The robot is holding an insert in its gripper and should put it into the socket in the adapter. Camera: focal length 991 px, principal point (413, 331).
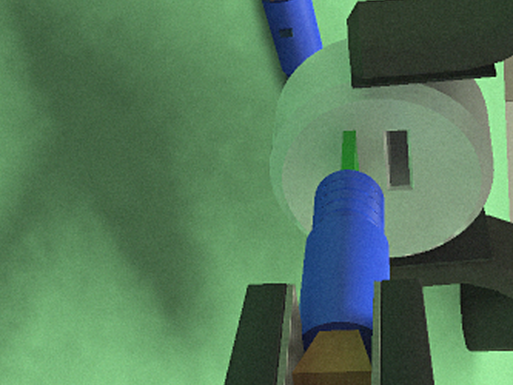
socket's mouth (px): (398, 160)
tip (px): (351, 154)
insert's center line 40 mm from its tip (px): (343, 326)
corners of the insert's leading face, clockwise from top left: (343, 130), (355, 130), (359, 177), (348, 177)
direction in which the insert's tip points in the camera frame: [-0.01, -0.73, 0.68]
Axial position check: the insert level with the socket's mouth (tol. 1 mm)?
yes
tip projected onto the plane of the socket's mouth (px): (351, 154)
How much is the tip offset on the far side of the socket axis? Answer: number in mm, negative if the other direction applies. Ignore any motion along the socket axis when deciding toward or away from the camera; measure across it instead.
-1.2
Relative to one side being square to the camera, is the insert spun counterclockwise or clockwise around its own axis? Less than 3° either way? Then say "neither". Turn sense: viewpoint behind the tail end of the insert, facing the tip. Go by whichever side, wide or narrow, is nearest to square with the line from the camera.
counterclockwise
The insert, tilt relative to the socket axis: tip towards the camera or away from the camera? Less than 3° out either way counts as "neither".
neither
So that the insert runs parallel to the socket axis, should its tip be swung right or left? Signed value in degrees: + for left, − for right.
0
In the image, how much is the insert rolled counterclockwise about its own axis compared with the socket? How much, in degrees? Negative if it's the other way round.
-1
